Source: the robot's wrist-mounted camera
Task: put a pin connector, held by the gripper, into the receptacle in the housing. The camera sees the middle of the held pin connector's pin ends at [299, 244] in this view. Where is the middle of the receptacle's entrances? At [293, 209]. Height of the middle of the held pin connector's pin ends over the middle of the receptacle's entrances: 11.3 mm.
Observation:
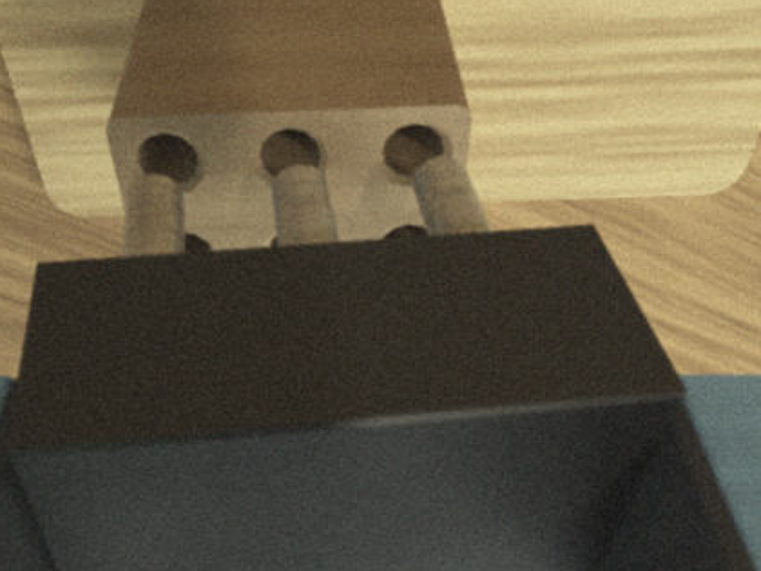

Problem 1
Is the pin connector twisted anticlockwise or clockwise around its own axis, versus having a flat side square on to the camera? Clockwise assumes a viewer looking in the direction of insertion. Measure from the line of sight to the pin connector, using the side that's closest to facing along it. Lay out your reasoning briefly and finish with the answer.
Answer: Across its leading end, its midline runs from [144, 255] to [449, 234]
Square to the camera, that would run from [148, 269] to [450, 218]
So it's rolled about 7° clockwise
Answer: Clockwise

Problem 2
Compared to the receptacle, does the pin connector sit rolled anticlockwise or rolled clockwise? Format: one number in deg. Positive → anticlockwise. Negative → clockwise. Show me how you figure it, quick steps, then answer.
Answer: Across its leading end, its midline runs from [144, 255] to [449, 234]
Matched to the receptacle, that would run from [145, 260] to [450, 228]
So it's rolled about 3° clockwise
Answer: -3

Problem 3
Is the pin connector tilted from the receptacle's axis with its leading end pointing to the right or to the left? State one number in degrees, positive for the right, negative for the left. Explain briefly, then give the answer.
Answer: Leading end at [299, 244]
30 mm back along its center line: [349, 539]
If it were straight, that would be at [298, 542]
The difference has a component of 50.2 px to the right
At about 15.53 px/mm, that's 50.2 / 15.53 = 3.2 mm
Its rear end leans asin(3.2 / 30) = 6° that way, so its leading end points to the left
Answer: -6

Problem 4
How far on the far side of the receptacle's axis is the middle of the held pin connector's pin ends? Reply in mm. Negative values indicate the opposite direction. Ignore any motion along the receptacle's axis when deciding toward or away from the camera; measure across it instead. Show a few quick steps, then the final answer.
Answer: Leading end at [299, 244], receptacle at [293, 209]
Gap along the axis ≈ 11.3 mm
Pushed straight in, it lands at [299, 170]
Its miss has a component of 38.5 px nearer to the camera
Scale that way ≈ 8.21 px/mm
Offset = 38.5 / 8.21 = 4.7 mm
Answer: -4.7
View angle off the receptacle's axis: 37°
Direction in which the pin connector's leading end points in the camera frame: [-0.12, -0.71, 0.69]
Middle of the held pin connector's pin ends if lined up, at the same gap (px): [292, 283]
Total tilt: 6°
